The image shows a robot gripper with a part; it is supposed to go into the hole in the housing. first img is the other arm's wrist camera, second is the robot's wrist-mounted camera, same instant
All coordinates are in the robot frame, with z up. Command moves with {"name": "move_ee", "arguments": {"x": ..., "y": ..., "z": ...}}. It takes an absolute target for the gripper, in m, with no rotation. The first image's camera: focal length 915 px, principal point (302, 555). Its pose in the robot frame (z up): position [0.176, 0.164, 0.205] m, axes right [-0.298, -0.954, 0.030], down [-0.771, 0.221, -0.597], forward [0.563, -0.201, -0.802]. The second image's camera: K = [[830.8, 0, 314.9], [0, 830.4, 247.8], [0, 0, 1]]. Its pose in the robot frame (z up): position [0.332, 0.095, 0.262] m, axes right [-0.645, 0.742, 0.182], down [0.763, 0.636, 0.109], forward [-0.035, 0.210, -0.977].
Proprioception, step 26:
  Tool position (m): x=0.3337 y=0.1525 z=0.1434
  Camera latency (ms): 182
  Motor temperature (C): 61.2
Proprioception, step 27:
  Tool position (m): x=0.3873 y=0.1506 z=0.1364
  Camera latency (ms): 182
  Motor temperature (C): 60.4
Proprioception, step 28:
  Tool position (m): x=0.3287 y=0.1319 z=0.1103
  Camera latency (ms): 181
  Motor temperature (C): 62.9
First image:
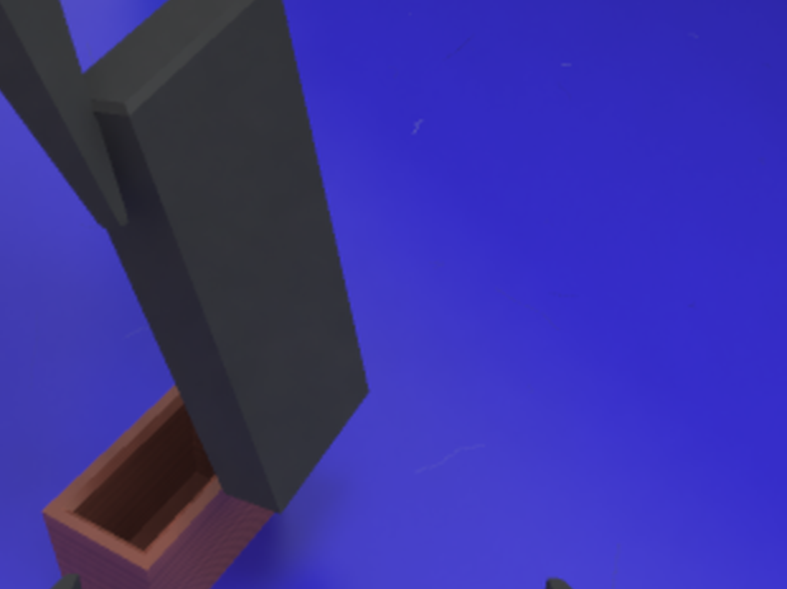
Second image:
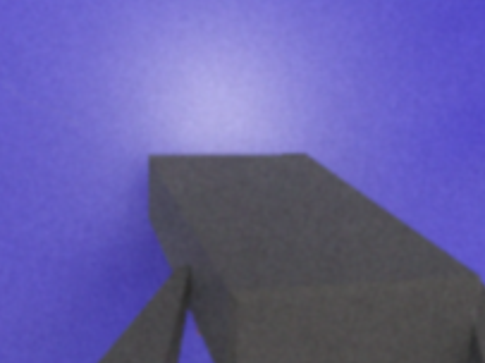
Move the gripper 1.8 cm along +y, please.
{"name": "move_ee", "arguments": {"x": 0.3287, "y": 0.1499, "z": 0.1103}}
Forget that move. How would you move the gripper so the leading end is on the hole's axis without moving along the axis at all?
{"name": "move_ee", "arguments": {"x": 0.3354, "y": 0.1644, "z": 0.1103}}
